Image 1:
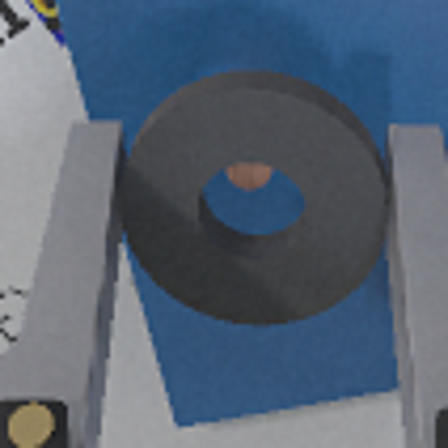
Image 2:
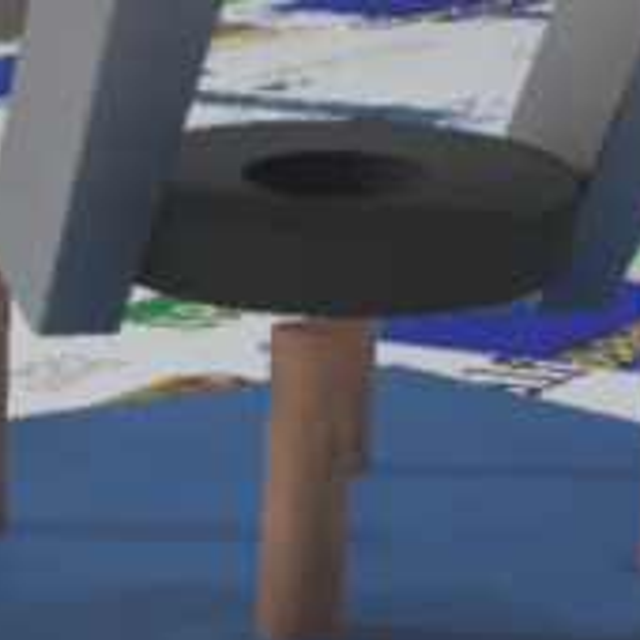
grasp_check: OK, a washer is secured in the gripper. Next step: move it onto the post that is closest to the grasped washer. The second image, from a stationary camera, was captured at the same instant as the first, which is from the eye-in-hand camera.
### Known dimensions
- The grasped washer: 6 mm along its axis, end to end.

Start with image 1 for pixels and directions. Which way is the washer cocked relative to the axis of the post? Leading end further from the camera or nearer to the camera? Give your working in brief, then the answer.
If it were straight, the washer would be seen about 26° from end-on
It's seen about 31° from end-on
Its tail end leans 31 - 26 = 5° further from the camera, so its leading end points nearer to the camera
=> nearer
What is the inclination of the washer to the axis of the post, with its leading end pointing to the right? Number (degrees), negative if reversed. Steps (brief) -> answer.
Leading end at (255, 188)
10 mm back along its center line: (249, 230)
If it were straight, that would be at (254, 224)
The difference has a component of 4.7 px to the left
At about 8.12 px/mm, that's 4.7 / 8.12 = 0.6 mm
Its tail end leans asin(0.6 / 10) = 3° that way, so its leading end points to the right
=> +3
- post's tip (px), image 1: (249, 168)
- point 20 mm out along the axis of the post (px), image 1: (244, 239)
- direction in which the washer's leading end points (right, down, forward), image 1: [0.10, -0.36, 0.93]
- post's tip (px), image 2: (315, 327)
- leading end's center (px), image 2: (334, 253)
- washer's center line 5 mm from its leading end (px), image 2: (337, 185)
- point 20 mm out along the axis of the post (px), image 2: (330, 48)
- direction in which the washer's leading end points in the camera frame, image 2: [0.01, 0.90, 0.43]
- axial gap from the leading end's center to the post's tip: 5.4 mm
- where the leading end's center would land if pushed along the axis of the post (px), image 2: (330, 327)
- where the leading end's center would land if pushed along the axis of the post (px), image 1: (256, 171)
